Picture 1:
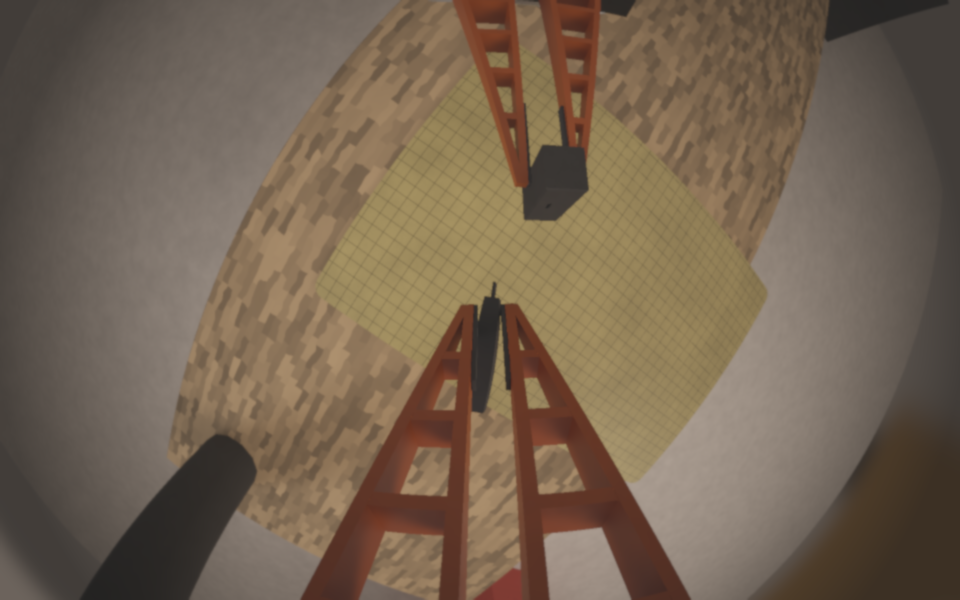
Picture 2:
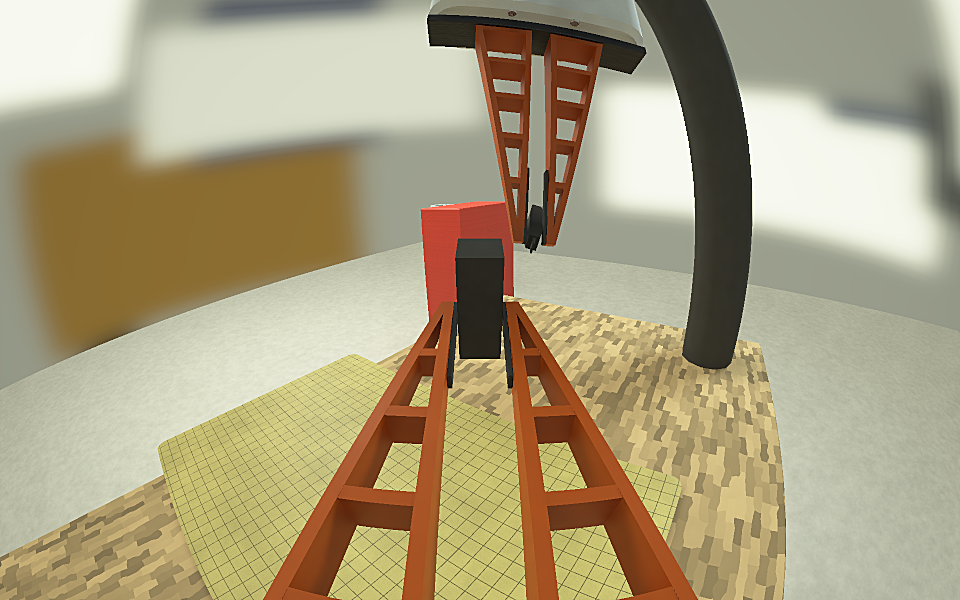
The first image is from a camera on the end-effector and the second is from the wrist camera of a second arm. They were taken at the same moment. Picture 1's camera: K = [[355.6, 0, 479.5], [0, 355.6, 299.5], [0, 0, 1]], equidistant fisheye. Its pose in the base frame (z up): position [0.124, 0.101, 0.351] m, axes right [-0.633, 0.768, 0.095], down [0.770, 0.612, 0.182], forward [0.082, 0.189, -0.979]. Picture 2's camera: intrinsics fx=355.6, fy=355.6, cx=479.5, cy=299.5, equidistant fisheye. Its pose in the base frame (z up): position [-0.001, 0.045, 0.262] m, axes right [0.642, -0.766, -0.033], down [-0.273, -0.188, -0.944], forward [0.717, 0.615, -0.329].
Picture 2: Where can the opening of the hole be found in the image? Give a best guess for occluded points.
x=485, y=284
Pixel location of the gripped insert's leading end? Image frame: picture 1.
x=495, y=282
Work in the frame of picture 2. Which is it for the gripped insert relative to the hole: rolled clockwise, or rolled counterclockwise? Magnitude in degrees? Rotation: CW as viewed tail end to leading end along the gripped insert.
12° counterclockwise
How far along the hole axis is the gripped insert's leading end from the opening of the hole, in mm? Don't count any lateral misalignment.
28 mm
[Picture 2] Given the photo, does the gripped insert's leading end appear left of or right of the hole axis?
right
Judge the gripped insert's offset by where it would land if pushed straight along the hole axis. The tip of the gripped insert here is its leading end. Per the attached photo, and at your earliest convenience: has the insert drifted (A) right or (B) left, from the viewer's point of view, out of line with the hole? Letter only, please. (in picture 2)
A
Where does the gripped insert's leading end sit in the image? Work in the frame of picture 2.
x=532, y=248
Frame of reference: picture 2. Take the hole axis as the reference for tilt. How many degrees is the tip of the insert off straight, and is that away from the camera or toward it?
2°, away from the camera
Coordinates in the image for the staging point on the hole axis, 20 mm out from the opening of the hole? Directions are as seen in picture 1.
x=551, y=260
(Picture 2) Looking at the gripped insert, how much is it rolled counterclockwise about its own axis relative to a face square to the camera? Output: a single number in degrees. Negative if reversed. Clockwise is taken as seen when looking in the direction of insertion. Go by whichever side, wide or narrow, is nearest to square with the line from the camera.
12
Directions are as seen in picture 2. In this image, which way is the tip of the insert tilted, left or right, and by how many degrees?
Left, 10 degrees
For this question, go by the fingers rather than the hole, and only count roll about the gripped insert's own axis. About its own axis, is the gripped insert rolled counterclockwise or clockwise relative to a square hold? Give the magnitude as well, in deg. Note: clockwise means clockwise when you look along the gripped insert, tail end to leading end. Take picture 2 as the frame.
7° counterclockwise
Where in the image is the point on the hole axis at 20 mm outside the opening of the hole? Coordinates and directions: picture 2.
x=484, y=260
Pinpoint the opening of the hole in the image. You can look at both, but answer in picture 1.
x=548, y=206
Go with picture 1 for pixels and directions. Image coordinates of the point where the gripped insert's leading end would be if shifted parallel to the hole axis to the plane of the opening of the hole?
x=492, y=203
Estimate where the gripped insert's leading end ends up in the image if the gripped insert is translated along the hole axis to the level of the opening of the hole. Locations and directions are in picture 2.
x=542, y=279
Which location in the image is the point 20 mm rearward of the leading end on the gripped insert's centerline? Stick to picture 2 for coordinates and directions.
x=533, y=229
